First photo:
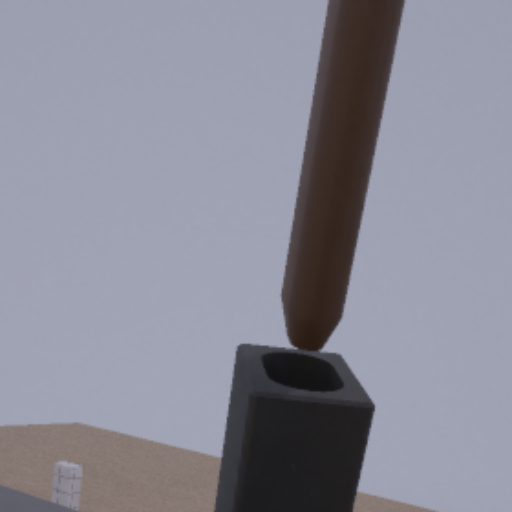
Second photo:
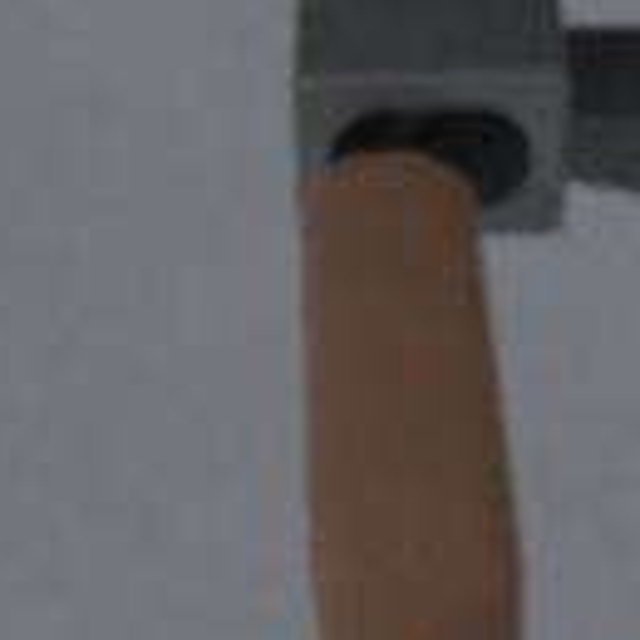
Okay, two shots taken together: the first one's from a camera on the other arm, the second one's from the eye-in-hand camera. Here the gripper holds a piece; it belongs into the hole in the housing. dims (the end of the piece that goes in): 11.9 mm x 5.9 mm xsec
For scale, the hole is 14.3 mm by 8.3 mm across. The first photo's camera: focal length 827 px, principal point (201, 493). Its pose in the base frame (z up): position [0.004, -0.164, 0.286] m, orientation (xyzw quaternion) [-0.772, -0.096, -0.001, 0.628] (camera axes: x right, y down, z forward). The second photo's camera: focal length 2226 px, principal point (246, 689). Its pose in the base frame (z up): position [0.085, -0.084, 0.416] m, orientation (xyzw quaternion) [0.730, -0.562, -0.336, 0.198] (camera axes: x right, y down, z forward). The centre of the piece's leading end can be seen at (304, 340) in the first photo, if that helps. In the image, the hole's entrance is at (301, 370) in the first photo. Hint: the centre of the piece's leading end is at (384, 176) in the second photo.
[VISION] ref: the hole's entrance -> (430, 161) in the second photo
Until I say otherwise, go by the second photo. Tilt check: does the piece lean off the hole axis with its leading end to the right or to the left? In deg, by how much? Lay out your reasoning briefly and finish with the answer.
Leading end at (384, 176)
30 mm back along its center line: (406, 446)
If it were straight, that would be at (383, 446)
The difference has a component of 23.3 px to the right
At about 17.08 px/mm, that's 23.3 / 17.08 = 1.4 mm
Its rear end leans asin(1.4 / 30) = 3° that way, so its leading end points to the left
So: 3 degrees left

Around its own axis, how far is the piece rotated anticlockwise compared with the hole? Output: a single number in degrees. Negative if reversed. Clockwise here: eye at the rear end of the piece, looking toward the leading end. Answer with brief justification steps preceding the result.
Across its leading end, its midline runs from (332, 179) to (437, 174)
Matched to the hole, that would run from (332, 179) to (437, 174)
So it's rolled about 0°
So: 0
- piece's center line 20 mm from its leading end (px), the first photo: (338, 148)
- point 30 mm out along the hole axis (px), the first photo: (354, 63)
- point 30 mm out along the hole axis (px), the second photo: (436, 423)
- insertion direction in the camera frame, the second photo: [0.05, -0.69, 0.72]
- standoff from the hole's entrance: 2.5 mm
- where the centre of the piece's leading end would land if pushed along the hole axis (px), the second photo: (384, 157)
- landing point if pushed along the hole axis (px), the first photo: (300, 362)

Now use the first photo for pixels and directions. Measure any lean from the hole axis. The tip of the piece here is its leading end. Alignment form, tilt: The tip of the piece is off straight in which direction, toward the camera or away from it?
The tip is off straight by 3° away from the camera.

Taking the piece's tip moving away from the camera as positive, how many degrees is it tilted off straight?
3°
